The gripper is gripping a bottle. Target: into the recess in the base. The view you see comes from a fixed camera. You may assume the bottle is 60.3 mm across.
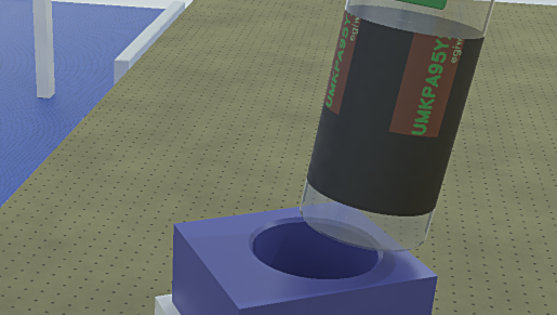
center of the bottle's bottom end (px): [361, 225]
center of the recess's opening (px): [315, 246]
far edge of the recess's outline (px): [319, 219]
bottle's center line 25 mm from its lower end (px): [373, 176]
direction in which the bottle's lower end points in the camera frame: [-0.15, 0.91, 0.38]
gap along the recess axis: 15.4 mm
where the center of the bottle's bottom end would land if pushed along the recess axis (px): [357, 254]
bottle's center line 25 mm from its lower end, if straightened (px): [367, 177]
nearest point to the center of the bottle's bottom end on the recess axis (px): [317, 217]
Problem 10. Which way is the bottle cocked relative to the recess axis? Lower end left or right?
left
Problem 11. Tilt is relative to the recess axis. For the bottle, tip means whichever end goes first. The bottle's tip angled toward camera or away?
toward
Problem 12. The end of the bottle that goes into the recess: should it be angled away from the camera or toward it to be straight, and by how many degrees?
Away from the camera, 5°
